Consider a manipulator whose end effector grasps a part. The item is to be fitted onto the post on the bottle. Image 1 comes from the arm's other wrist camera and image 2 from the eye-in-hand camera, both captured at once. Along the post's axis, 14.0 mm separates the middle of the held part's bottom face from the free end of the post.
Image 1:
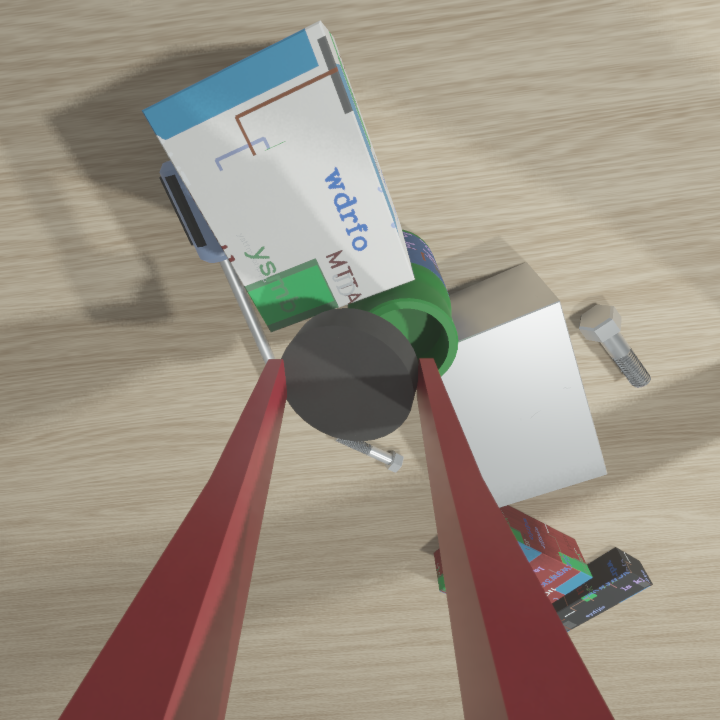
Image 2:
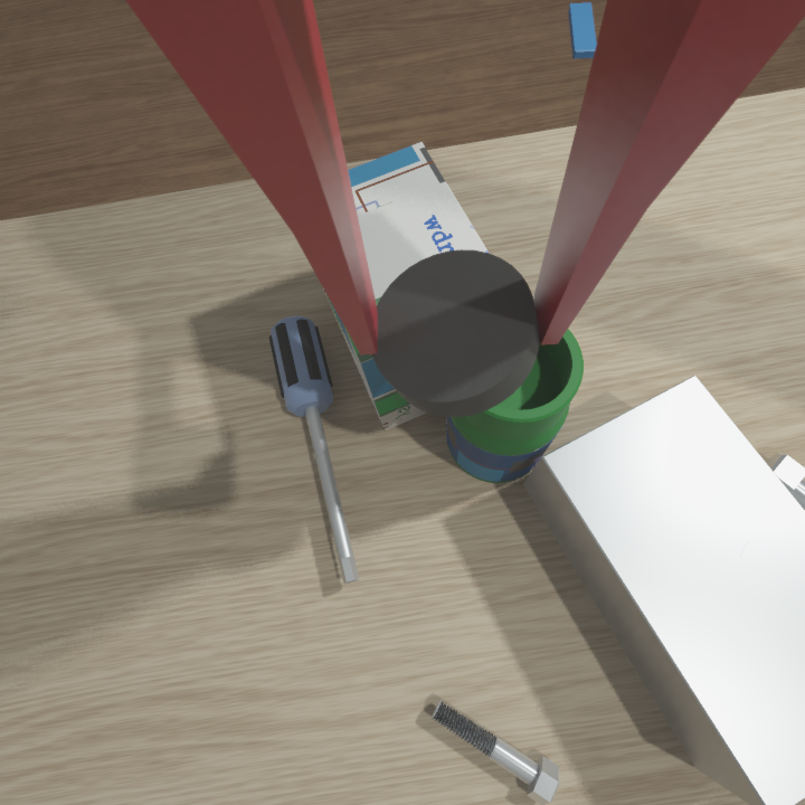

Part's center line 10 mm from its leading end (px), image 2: [451, 327]
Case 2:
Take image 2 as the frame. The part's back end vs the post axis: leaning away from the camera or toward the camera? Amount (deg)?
4 degrees toward
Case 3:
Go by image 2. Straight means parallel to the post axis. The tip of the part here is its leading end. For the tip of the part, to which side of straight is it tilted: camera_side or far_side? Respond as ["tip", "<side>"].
["tip", "far_side"]
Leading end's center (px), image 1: [354, 367]
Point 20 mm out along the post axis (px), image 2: [526, 330]
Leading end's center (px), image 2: [459, 342]
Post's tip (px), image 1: [404, 348]
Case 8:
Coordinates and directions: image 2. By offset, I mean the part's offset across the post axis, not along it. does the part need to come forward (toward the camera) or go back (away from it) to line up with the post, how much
back, 4 mm
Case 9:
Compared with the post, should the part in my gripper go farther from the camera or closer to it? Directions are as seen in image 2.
It should go farther from the camera.
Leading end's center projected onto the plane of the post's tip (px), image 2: [458, 362]
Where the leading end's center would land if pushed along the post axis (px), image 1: [354, 347]
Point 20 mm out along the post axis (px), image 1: [409, 376]
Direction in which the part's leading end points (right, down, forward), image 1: [0.24, -0.52, 0.82]
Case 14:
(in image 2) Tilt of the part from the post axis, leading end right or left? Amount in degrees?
14 degrees right
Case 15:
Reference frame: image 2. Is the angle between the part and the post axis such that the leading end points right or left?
Right
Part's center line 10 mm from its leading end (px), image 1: [347, 382]
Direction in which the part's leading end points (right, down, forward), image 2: [0.31, 0.33, 0.89]
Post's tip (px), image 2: [518, 360]
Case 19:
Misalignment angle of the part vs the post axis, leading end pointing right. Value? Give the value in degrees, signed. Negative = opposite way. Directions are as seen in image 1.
14
